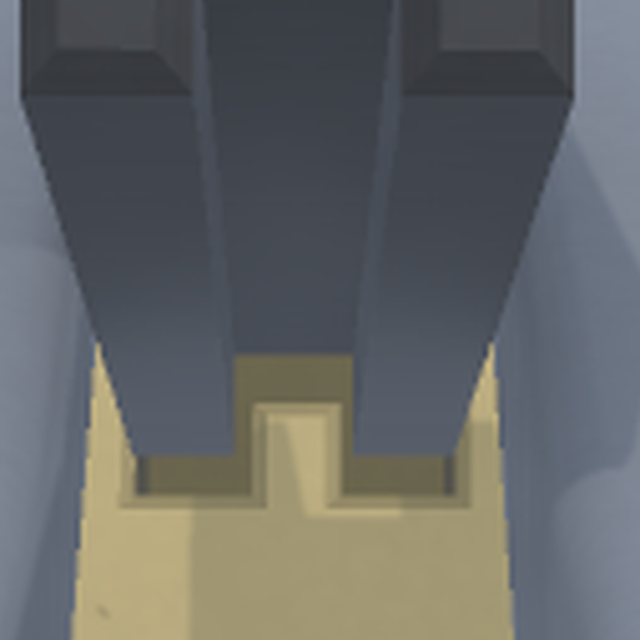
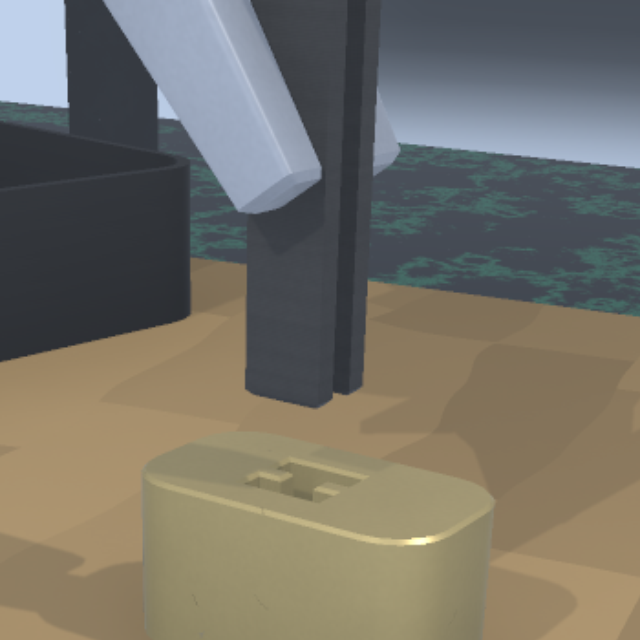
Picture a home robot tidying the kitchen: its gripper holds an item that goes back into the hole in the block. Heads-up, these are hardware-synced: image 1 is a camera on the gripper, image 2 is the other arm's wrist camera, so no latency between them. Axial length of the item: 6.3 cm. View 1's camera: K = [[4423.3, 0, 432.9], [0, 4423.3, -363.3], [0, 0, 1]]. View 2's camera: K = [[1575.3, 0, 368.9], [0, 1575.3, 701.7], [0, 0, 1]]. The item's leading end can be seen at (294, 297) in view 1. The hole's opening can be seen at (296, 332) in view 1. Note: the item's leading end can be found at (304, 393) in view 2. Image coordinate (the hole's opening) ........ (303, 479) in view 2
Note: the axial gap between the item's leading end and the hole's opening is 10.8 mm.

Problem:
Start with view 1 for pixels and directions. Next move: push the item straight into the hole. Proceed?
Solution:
Yes. It's lined up and straight, so slide it straight in.

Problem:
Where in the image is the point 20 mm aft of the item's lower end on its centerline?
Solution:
(295, 196)

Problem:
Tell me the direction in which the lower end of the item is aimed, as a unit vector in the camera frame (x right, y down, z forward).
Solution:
[-0.03, 0.28, 0.96]

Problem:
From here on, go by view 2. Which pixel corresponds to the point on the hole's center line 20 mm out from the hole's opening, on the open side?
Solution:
(308, 317)

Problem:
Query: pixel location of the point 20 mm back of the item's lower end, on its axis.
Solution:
(309, 223)

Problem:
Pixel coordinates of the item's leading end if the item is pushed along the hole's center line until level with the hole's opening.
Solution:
(301, 478)

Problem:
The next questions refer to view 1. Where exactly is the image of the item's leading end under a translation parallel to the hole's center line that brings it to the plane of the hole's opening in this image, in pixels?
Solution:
(293, 341)

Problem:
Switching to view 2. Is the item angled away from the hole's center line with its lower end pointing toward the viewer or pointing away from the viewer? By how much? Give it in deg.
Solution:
0 deg
